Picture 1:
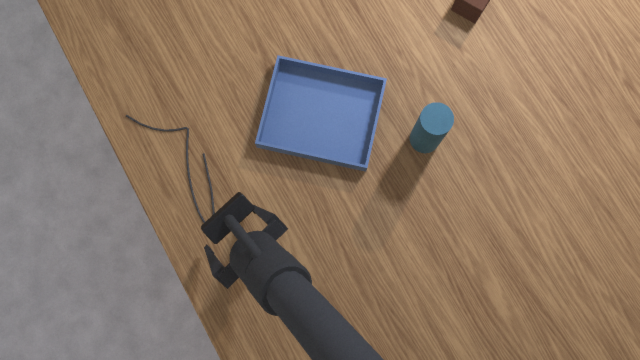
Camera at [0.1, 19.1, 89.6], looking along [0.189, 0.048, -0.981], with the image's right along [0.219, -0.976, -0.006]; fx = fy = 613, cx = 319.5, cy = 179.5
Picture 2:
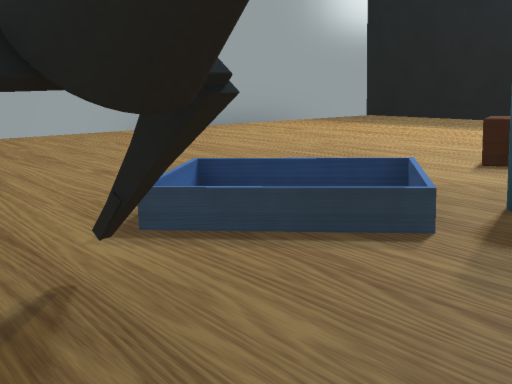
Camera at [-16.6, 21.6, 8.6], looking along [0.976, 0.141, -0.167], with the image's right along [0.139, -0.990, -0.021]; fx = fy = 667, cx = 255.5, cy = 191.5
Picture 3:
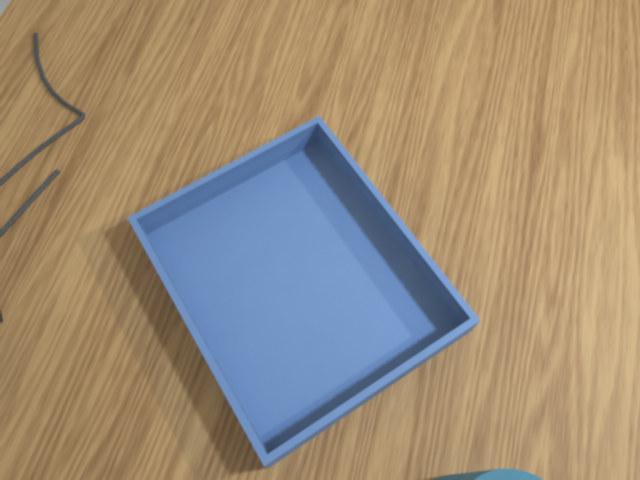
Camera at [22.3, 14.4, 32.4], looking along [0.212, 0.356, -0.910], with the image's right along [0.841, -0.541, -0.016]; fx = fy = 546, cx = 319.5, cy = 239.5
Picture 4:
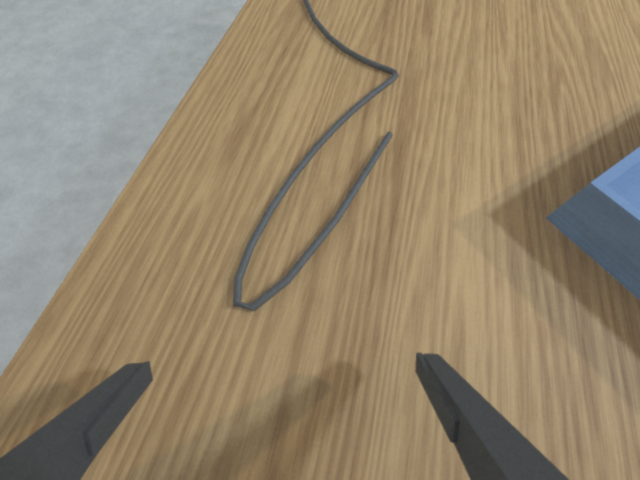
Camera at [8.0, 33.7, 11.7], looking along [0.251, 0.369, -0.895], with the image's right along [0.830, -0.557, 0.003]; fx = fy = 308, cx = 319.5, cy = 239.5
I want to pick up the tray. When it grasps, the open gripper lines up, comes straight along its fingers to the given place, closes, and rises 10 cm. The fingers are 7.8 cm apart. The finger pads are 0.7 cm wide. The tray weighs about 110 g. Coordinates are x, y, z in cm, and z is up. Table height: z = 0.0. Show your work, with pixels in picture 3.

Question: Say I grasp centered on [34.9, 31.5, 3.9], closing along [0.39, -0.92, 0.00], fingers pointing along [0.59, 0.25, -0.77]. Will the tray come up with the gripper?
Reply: Open fingertips: [297, 95] and [400, 152]
Their height above the table: 3.9 cm
Way in: clear.
Between the pads: nothing. They close 1.8 cm to the side of it.
Answer: No.
